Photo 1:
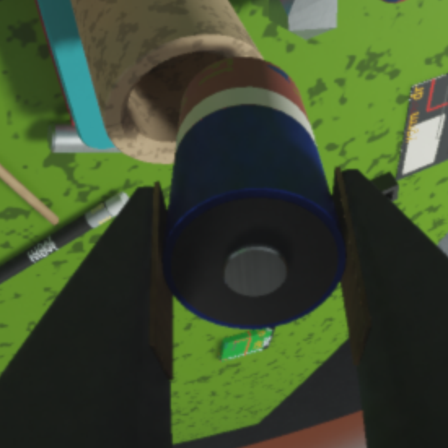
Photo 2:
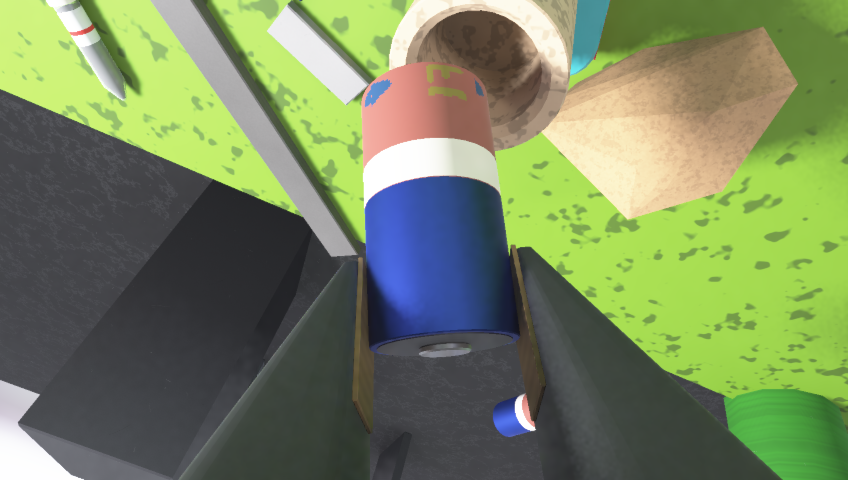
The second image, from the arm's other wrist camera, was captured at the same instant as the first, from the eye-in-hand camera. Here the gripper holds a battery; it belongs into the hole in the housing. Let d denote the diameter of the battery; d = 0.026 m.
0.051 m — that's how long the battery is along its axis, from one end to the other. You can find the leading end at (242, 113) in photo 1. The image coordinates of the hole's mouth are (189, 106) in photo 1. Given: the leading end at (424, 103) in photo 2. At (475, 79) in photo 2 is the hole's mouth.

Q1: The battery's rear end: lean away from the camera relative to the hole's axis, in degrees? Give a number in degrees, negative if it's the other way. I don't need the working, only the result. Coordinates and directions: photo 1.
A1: -26

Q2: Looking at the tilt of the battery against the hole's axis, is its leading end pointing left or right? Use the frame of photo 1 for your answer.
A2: right

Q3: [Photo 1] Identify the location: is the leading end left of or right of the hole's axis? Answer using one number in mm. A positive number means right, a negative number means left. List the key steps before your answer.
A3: Leading end at (242, 113), hole at (189, 106)
Gap along the axis ≈ 8.0 mm
Pushed straight in, it lands at (229, 88)
Its miss has a component of 43.5 px right
Scale that way ≈ 4.55 px/mm
Offset = 43.5 / 4.55 = 9.6 mm
Answer: +9.6
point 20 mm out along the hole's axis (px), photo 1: (218, 173)
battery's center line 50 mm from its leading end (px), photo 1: (254, 267)
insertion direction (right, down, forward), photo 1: [-0.34, -0.73, 0.59]
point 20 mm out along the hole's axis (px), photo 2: (457, 134)
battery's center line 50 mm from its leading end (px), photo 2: (444, 346)
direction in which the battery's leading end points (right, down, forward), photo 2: [-0.07, -0.93, 0.35]
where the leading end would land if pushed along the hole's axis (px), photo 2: (433, 83)
